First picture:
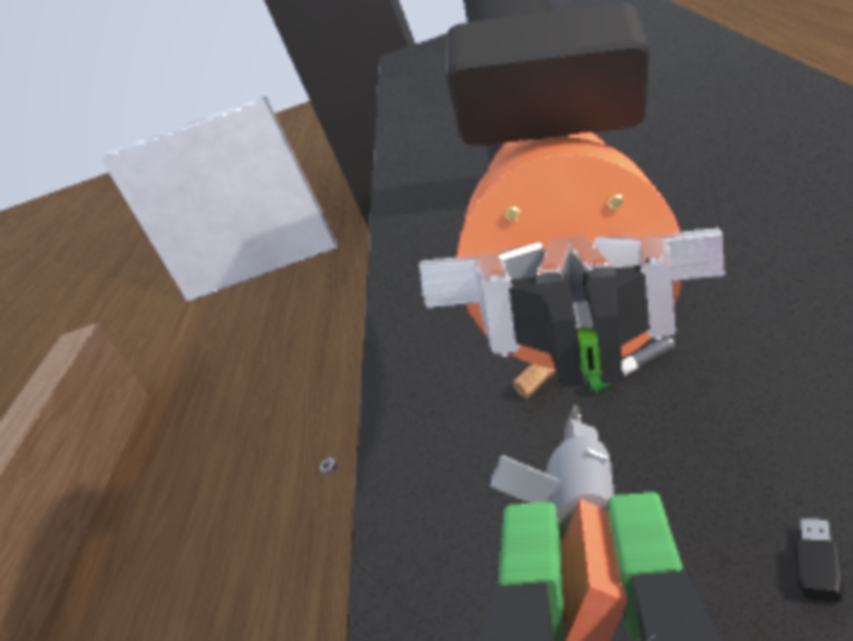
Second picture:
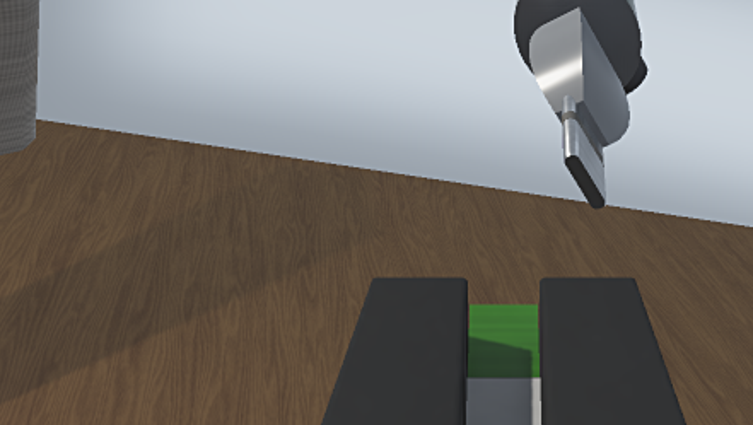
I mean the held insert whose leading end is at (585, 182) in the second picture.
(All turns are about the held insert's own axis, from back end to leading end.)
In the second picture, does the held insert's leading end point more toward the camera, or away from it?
Toward
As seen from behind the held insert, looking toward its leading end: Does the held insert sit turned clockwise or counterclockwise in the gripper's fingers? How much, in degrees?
28.9° clockwise
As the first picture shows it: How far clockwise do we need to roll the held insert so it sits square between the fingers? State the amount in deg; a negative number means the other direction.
-28.9
